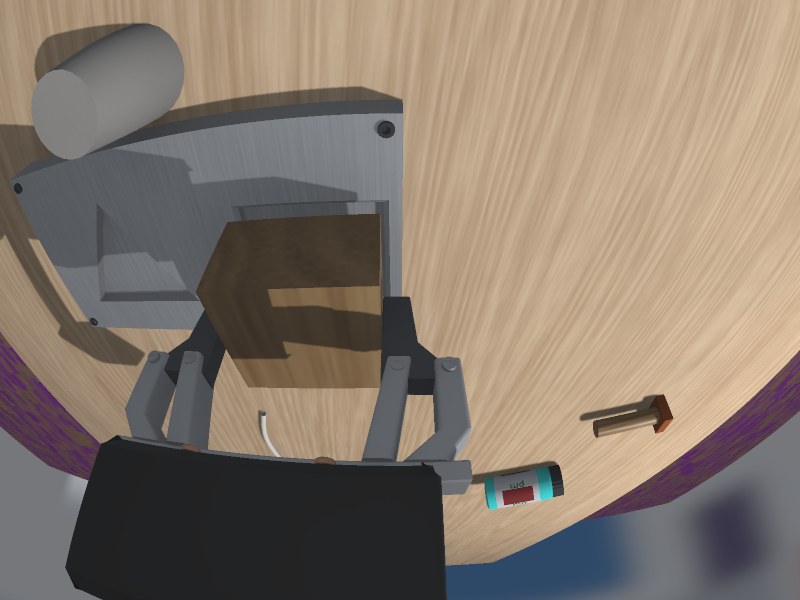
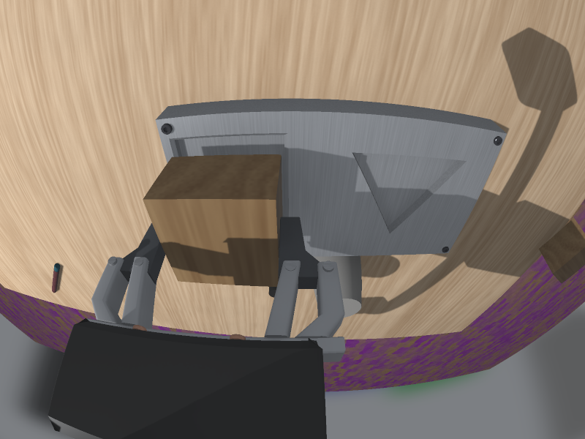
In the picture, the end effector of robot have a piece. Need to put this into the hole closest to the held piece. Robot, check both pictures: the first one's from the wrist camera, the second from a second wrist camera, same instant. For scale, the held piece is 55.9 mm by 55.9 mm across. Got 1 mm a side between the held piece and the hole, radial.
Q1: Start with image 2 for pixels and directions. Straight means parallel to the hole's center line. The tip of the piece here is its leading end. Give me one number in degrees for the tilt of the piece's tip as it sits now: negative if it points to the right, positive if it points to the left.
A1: -2.5°
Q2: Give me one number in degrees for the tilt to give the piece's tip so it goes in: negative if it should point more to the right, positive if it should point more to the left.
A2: +2.5°
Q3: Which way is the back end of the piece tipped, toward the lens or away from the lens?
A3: Toward the lens
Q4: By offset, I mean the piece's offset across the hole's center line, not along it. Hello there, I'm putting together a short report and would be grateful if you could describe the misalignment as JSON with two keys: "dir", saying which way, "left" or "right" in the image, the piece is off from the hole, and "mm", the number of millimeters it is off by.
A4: {"dir": "right", "mm": 0.9}
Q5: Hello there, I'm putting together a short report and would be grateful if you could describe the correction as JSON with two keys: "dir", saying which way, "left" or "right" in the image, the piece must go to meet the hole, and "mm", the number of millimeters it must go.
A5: {"dir": "left", "mm": 0.9}
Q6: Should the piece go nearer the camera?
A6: Yes
